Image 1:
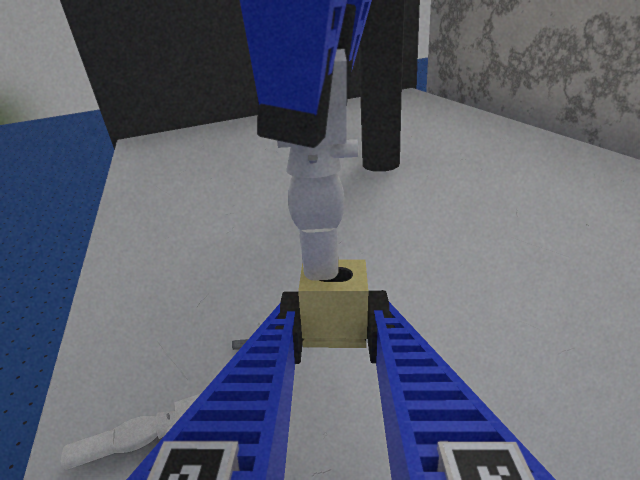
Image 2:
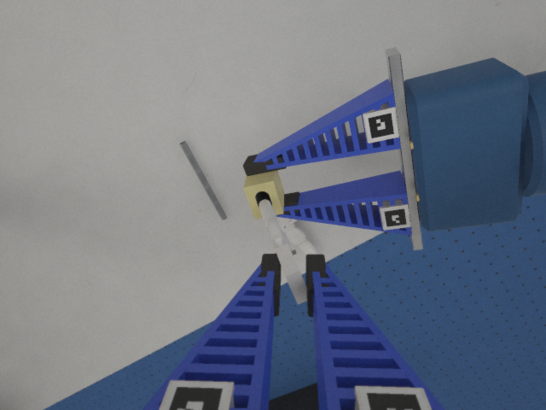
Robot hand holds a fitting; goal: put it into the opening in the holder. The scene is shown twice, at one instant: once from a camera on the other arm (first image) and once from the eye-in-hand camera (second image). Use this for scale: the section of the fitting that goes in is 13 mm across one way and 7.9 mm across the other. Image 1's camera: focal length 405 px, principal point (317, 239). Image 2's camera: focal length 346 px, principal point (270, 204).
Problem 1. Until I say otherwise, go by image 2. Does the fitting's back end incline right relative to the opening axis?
Yes
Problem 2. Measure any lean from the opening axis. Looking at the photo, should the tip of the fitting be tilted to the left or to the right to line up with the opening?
To the right.
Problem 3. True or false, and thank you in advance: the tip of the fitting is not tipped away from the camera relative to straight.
False
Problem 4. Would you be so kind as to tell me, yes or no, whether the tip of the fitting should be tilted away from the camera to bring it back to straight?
No
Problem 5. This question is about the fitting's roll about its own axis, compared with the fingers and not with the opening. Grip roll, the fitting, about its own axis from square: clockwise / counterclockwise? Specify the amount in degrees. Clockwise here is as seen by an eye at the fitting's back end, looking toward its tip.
Counterclockwise, 18°
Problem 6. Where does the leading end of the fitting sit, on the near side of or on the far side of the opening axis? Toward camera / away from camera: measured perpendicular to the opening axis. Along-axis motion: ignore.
Far side
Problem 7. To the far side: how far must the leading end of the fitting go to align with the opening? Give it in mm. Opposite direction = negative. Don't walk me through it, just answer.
-4
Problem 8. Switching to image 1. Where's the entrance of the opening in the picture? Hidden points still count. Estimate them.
(333, 274)
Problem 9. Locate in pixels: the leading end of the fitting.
(321, 272)
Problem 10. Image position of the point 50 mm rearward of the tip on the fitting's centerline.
(313, 161)
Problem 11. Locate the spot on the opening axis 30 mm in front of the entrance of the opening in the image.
(331, 202)
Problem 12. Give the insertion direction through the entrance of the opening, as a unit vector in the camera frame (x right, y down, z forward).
[0.04, 0.85, 0.52]
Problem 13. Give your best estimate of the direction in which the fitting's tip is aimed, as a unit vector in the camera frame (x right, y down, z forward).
[0.05, 0.69, 0.72]
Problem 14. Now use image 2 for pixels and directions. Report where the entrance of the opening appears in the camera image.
(263, 200)
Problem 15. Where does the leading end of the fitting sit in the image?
(265, 207)
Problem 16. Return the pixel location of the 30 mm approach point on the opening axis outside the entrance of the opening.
(259, 227)
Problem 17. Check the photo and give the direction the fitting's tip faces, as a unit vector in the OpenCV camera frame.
[-0.20, -0.44, 0.87]
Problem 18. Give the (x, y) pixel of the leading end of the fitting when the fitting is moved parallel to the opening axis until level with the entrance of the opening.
(266, 206)
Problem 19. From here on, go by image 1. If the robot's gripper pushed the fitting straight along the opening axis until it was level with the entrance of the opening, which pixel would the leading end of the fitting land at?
(321, 274)
